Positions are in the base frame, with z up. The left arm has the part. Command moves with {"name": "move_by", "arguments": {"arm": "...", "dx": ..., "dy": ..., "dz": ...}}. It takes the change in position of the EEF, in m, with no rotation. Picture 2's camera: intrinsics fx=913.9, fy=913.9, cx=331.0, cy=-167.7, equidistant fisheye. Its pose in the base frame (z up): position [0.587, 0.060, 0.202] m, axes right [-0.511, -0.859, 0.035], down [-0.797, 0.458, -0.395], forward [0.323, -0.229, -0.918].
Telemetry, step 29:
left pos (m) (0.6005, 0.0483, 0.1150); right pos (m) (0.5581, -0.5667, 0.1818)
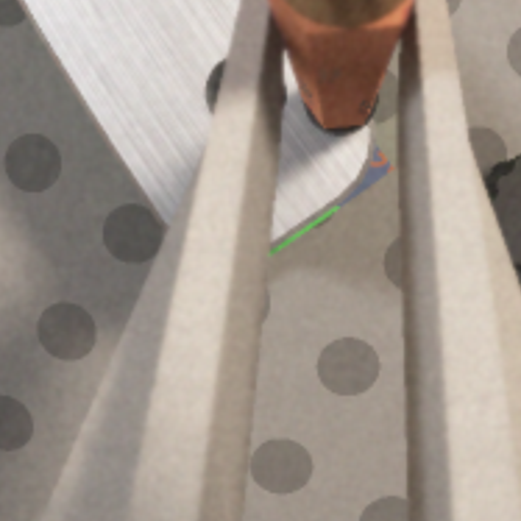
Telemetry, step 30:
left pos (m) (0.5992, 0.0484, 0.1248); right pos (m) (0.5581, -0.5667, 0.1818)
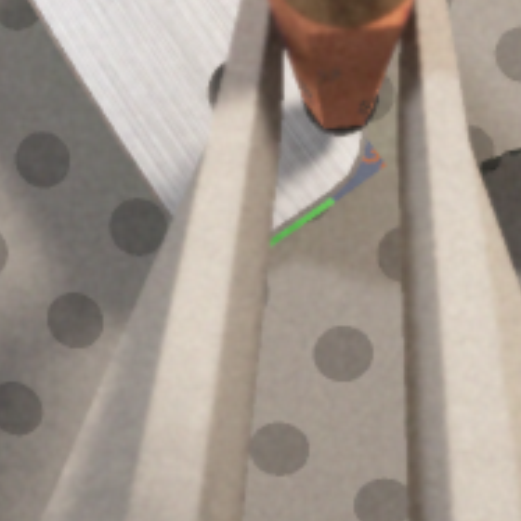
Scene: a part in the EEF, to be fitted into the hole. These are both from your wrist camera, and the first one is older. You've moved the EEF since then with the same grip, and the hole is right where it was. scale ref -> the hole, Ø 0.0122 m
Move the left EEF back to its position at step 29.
{"name": "move_by", "arguments": {"arm": "left", "dx": 0.0013, "dy": -0.0001, "dz": -0.0098}}

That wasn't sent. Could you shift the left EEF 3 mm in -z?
{"name": "move_by", "arguments": {"arm": "left", "dx": 0.0000, "dy": 0.0000, "dz": -0.0030}}
